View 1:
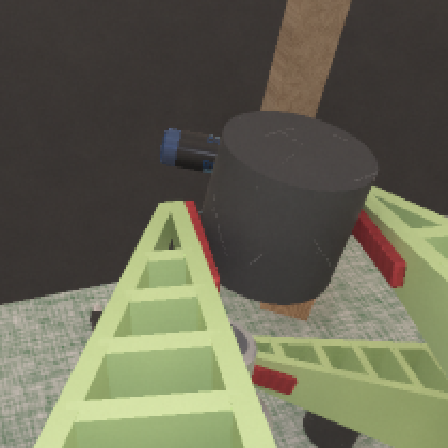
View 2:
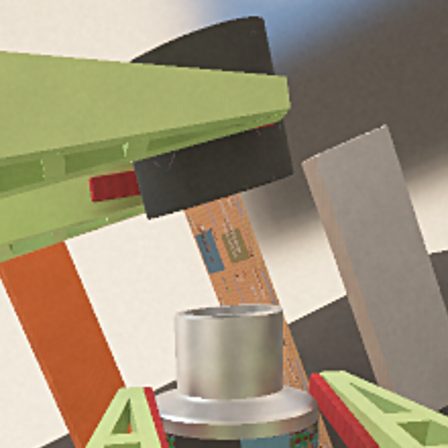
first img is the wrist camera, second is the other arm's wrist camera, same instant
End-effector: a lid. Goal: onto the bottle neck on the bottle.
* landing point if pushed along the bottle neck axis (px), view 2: [221, 314]

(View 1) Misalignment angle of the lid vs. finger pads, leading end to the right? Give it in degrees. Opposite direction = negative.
-12
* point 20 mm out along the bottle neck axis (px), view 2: [225, 211]
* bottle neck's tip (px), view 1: [206, 337]
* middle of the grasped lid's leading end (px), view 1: [260, 257]
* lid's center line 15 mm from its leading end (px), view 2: [199, 116]
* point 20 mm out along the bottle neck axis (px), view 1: [220, 257]
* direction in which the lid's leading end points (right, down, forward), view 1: [-0.11, 0.80, 0.59]
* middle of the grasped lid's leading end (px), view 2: [218, 197]
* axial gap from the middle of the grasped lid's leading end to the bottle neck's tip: 22.2 mm
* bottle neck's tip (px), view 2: [227, 310]
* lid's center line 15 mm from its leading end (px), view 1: [281, 197]

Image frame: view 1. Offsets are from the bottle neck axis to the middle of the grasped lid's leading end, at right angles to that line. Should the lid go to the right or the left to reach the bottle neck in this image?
The left

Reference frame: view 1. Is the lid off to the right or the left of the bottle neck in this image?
The right
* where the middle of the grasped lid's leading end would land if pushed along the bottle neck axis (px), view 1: [242, 348]

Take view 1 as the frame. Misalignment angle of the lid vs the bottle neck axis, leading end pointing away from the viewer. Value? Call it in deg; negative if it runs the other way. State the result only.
11

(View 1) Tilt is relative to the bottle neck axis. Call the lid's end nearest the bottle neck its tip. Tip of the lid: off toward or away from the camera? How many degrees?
Away, 11°

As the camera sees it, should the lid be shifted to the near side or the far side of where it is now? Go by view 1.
the far side

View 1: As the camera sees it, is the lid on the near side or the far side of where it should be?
the near side

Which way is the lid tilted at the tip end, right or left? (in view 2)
Right

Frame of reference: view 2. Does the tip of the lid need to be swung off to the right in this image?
No.

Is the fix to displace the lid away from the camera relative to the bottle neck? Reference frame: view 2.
Yes

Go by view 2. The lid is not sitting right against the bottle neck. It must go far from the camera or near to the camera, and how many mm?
Far from the camera, by 7.9 mm.
